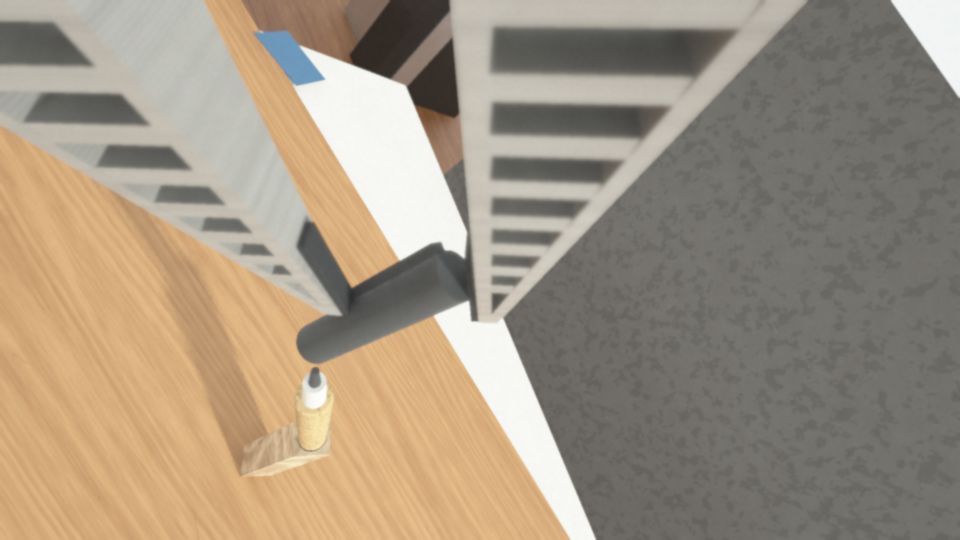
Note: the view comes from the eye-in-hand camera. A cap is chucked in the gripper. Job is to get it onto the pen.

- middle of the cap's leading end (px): (315, 343)
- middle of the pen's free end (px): (315, 370)
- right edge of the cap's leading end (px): (333, 346)
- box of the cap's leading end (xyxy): [295, 323, 333, 364]
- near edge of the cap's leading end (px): (313, 364)
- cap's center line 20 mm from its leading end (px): (364, 320)
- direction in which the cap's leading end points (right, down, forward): [-0.75, 0.34, 0.56]
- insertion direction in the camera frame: [-0.32, 0.48, 0.82]
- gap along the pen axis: 2.6 mm
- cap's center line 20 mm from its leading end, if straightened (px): (316, 309)
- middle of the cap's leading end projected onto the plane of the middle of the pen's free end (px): (315, 347)
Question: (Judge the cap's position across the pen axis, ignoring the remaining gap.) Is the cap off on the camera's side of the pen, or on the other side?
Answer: the other side
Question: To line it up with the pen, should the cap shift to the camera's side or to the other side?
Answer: the camera's side
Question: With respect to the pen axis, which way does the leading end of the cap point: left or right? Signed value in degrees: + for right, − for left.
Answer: -30
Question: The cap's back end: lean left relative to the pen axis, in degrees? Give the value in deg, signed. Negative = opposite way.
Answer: -30
